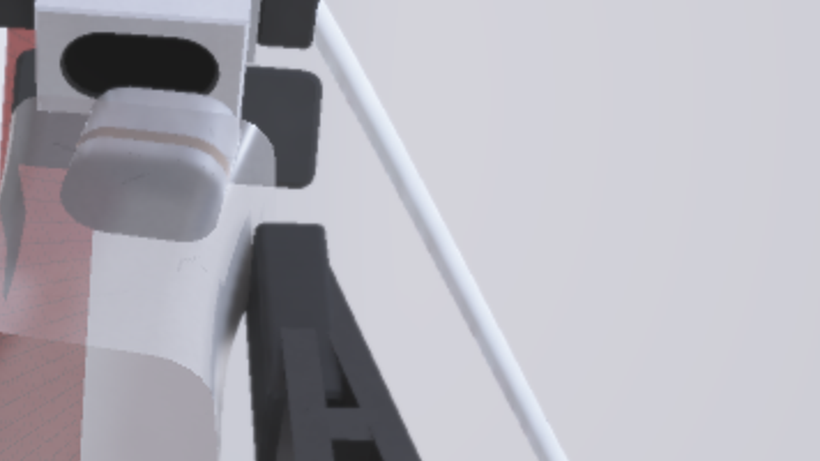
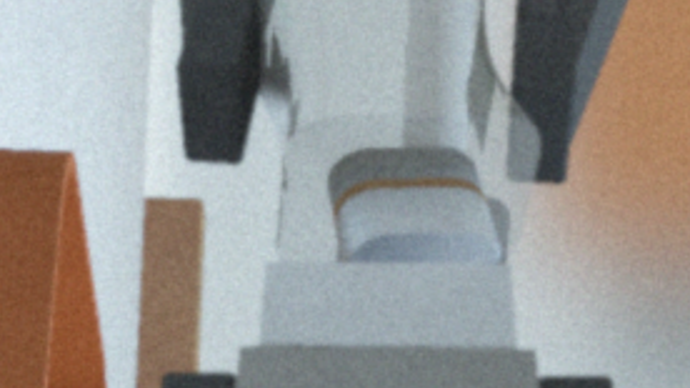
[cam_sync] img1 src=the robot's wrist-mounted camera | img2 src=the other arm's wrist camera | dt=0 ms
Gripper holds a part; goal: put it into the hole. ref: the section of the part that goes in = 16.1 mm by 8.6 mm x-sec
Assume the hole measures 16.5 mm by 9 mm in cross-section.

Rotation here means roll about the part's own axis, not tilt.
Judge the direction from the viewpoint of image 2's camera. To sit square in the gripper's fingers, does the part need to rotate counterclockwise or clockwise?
Counterclockwise
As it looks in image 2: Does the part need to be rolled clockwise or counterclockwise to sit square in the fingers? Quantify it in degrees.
6° counterclockwise
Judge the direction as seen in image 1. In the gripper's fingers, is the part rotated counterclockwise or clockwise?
Counterclockwise
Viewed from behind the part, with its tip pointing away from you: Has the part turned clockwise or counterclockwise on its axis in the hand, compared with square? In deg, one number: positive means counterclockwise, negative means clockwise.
6
